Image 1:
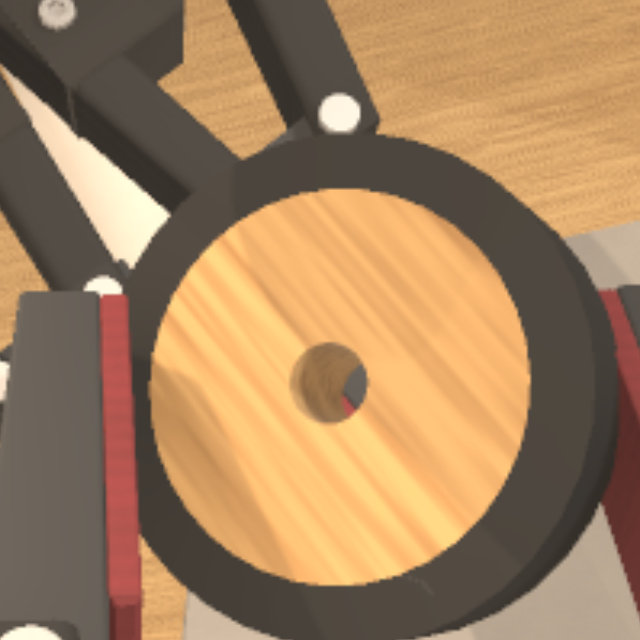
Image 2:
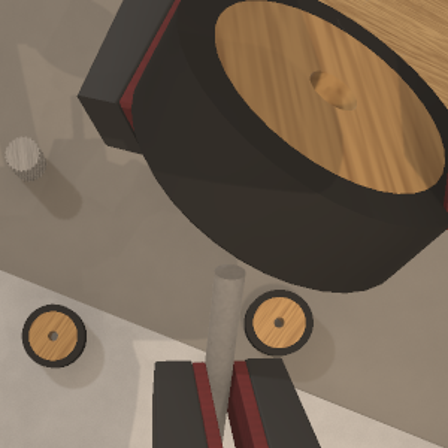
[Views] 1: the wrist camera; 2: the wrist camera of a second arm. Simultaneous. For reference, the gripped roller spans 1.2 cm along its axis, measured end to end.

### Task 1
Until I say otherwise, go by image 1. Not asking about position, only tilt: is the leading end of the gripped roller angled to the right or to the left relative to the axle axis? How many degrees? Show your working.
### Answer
Leading end at [378, 397]
10 mm back along its center line: [337, 385]
If it were straight, that would be at [404, 385]
The difference has a component of 63.5 px to the left
At about 12.9 px/mm, that's 63.5 / 12.9 = 4.9 mm
Its back end leans asin(4.9 / 10) = 29° that way, so its leading end points to the right
So: Right, 29°
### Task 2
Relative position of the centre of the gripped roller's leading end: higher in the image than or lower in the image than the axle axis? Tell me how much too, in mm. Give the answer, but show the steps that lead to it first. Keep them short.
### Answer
Leading end at [378, 397], axle at [412, 491]
Gap along the axis ≈ 21.1 mm
Pushed straight on, it lands at [335, 416]
Its miss has a component of 74.7 px toward the top of the picture
Scale that way ≈ 10.35 px/mm
Offset = 74.7 / 10.35 = 7.2 mm
So: Higher, 7.2 mm
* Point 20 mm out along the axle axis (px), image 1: [465, 484]
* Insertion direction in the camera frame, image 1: [-0.02, 0.17, 0.98]
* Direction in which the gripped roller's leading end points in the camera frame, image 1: [0.48, 0.16, 0.86]
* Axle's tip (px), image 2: [230, 271]
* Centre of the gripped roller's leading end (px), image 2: [272, 167]
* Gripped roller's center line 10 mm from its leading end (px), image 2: [322, 104]
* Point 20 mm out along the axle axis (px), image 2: [245, 146]
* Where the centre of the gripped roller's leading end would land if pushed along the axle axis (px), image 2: [251, 307]
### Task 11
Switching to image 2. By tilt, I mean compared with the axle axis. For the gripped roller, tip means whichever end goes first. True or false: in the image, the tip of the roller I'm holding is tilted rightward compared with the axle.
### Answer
False
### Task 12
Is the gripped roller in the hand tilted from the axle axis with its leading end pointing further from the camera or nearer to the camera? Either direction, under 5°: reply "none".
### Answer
Further
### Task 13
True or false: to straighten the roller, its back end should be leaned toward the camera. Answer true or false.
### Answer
false
